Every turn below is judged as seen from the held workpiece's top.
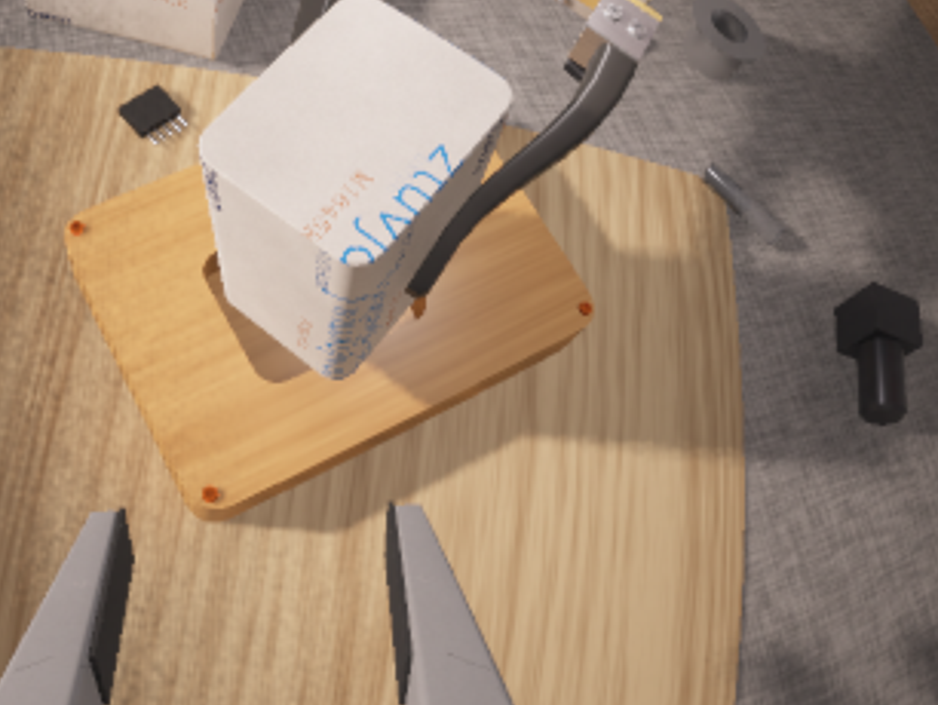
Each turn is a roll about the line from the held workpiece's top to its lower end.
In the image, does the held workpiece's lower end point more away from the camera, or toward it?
away
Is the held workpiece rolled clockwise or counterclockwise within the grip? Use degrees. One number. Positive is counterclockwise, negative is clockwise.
-6.4
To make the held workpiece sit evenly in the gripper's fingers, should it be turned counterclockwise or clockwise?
counterclockwise
